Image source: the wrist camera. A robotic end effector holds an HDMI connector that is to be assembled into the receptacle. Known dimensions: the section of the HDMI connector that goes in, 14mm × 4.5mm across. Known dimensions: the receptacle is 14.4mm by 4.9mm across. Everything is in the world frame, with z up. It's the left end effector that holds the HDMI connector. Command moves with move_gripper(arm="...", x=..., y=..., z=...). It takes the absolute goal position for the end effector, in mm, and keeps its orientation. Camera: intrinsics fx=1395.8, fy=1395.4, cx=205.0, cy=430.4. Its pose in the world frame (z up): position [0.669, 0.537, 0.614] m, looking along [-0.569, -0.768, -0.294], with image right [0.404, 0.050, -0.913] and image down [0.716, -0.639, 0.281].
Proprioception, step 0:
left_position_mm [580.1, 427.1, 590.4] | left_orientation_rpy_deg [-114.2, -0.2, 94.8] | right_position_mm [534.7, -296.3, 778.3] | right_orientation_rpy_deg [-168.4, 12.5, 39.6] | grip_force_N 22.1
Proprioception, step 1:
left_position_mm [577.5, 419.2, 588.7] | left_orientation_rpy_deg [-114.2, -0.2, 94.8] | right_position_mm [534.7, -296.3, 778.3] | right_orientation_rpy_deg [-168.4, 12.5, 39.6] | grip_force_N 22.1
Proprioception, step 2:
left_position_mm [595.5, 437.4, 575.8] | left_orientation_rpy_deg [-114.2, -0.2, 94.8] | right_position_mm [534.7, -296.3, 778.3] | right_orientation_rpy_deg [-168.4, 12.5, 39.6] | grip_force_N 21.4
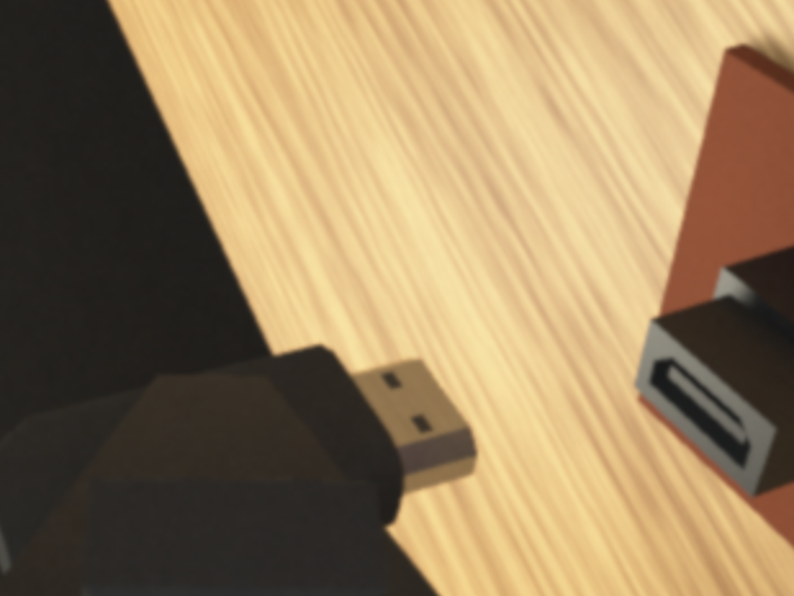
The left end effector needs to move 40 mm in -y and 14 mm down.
move_gripper(arm="left", x=595.5, y=397.4, z=561.8)
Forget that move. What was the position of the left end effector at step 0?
[580.1, 427.1, 590.4]
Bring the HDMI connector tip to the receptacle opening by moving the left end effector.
move_gripper(arm="left", x=604.3, y=437.1, z=551.9)
